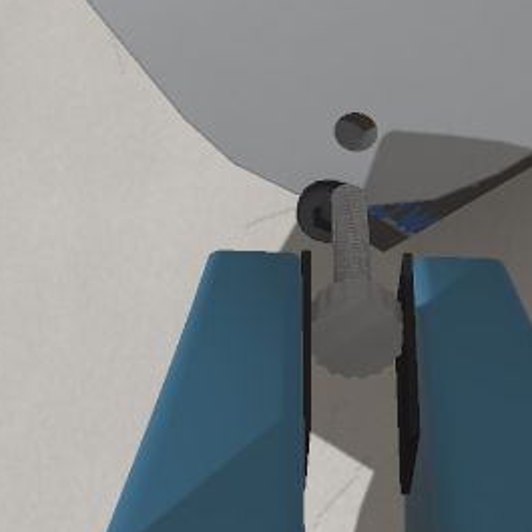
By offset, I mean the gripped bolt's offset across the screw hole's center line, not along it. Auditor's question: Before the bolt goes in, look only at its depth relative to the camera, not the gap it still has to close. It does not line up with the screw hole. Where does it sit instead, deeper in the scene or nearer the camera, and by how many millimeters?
Deeper in the scene, 3.1 mm

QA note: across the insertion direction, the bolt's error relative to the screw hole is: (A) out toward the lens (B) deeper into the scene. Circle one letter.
B

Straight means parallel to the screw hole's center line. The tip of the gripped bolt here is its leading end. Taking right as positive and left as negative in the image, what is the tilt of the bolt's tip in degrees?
-6.1°

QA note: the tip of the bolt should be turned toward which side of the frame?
Right

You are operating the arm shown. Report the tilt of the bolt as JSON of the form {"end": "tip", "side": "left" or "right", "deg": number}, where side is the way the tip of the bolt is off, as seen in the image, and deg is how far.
{"end": "tip", "side": "left", "deg": 6.1}
